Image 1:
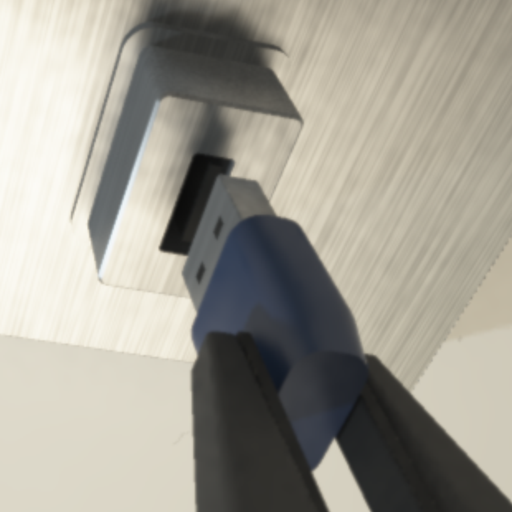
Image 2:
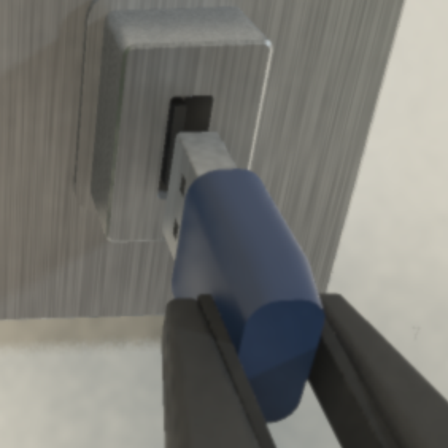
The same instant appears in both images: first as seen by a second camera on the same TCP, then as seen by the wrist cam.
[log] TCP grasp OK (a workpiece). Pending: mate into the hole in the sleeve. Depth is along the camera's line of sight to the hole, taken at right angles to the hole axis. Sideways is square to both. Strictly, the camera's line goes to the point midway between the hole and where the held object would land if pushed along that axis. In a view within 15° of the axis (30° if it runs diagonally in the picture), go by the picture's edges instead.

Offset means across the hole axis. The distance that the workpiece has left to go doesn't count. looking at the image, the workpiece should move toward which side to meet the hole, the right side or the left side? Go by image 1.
the left side

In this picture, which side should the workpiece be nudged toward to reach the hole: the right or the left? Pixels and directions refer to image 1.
It should be nudged toward the left.

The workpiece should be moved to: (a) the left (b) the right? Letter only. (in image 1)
a

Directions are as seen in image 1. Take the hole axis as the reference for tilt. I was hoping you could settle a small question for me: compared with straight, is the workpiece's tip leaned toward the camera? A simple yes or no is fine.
No

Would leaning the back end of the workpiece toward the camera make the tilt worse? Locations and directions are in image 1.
Yes

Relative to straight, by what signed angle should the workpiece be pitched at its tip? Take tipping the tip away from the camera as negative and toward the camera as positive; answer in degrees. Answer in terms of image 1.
+2°

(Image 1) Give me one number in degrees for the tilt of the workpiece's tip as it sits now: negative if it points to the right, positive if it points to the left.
+2°

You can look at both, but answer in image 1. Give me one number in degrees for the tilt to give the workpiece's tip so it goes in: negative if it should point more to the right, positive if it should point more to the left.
-2°

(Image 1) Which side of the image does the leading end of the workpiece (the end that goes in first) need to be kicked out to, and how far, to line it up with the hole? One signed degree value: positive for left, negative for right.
-2°
